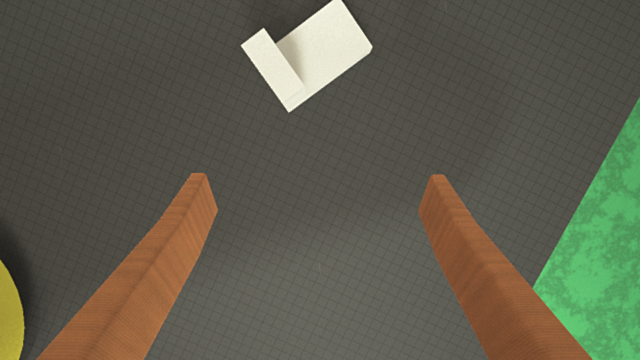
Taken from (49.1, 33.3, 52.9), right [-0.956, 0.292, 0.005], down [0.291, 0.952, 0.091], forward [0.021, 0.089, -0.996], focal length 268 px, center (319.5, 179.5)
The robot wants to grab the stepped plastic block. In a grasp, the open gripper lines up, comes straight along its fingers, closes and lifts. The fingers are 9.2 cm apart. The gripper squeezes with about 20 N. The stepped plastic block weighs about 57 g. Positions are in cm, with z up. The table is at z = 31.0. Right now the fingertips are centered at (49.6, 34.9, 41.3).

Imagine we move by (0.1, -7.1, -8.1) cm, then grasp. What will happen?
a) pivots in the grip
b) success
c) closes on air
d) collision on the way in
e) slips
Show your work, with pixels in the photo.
Open fingertips: (223, 83) and (352, 84)
Their height above the table: 2.2 cm
Way in: clear.
The fingers overlap it by 2.4 cm from their tips.
Width at the pads: 3.1 cm
Once gripped, the pads press on it head-on.
Weight: about 57 g
Center of mass: (300, 62)
The pads can hold that.
Answer: b

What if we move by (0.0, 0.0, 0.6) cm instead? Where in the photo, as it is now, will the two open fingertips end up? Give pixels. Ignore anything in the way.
(206, 195) and (429, 197)

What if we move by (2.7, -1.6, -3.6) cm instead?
(183, 171) and (346, 172)

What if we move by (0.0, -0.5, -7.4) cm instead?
(251, 171) and (381, 172)

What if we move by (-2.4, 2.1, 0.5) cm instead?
(277, 225) and (495, 226)
